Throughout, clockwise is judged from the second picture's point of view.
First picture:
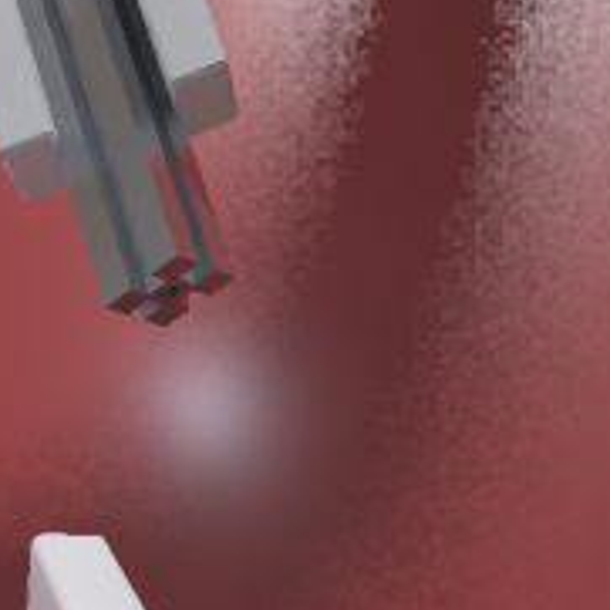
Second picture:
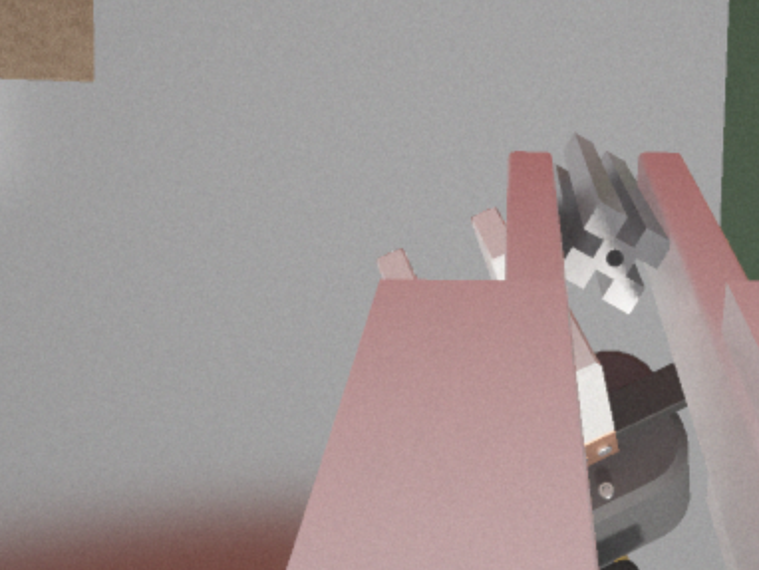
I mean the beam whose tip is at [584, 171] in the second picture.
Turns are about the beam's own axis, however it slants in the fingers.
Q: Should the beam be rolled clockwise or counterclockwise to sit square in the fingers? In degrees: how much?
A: Counterclockwise, 29.4 degrees
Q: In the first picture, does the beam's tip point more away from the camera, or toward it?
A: Toward
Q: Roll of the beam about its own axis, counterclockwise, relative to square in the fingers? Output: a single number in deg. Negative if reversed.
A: -29.4
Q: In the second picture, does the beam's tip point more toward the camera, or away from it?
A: Away
